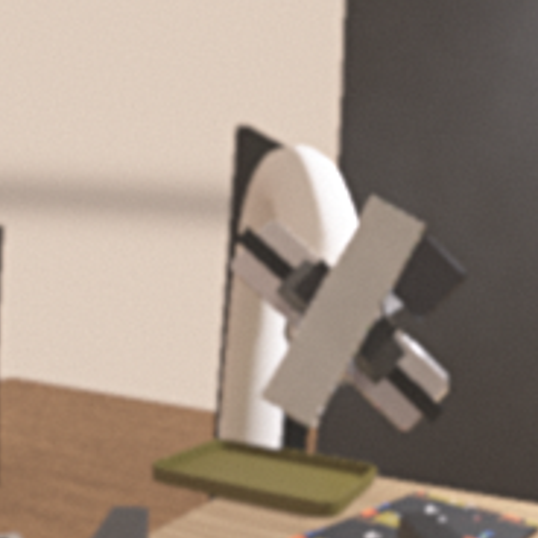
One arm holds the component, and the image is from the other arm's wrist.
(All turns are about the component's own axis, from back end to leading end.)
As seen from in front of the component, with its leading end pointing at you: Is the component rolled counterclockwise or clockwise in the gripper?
counterclockwise
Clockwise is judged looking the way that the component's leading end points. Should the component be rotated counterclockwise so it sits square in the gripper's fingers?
yes
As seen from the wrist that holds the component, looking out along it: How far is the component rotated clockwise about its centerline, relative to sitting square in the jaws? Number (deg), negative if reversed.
13
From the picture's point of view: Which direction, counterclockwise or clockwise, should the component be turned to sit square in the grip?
clockwise
